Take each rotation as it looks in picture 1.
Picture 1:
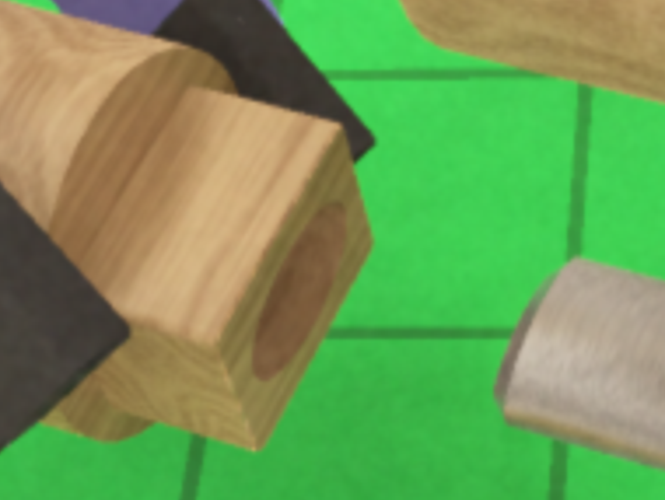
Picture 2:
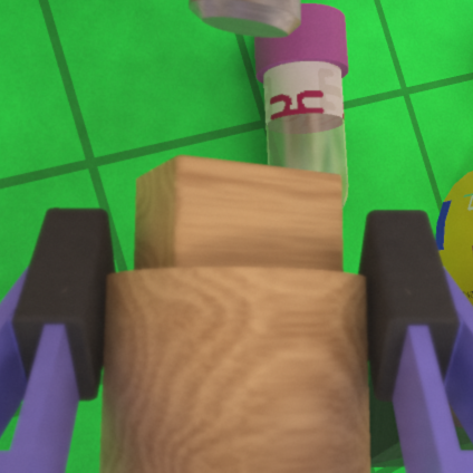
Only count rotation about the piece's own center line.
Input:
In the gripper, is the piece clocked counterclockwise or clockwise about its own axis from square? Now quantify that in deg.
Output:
counterclockwise, 26°
